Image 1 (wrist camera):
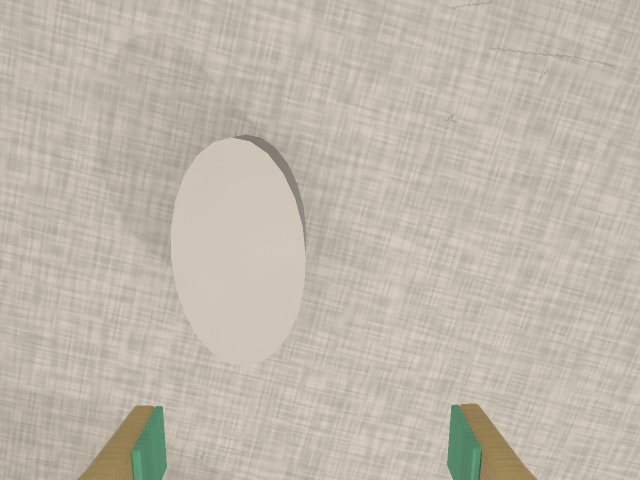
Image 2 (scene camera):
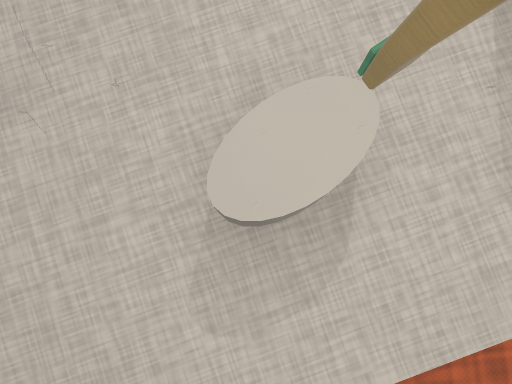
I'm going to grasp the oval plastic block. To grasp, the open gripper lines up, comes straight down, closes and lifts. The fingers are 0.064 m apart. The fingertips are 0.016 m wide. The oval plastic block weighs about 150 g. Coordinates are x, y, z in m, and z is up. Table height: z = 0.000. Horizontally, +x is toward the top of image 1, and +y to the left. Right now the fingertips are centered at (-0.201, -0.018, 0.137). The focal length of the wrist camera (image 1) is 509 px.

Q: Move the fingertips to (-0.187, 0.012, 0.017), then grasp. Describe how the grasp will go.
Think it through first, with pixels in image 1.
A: Open fingertips: (171, 249) and (314, 249)
Their height above the table: 0.017 m
Way in: clear.
The fingers overlap it by 0.028 m from their tips.
Width at the pads: 0.052 m
Once gripped, the pads press on it head-on.
Weight: about 150 g
Center of mass: (245, 244), 0.004 m horizontally from the middle of where it's gripped
The pads can hold that.
Answer: It's held firmly, and lifts cleanly.
